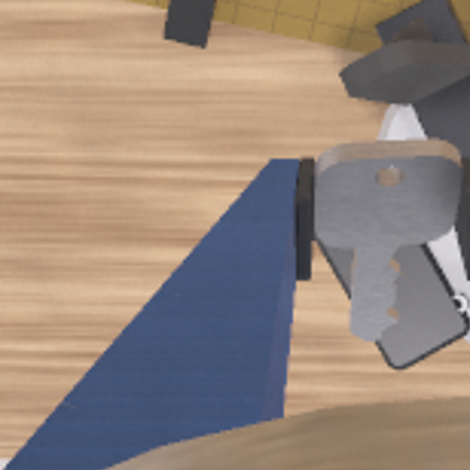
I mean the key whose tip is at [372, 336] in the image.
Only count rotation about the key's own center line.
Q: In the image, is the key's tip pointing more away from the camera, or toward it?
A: Away
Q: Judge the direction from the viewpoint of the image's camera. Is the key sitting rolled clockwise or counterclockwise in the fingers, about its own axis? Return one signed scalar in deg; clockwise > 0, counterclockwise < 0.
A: -5
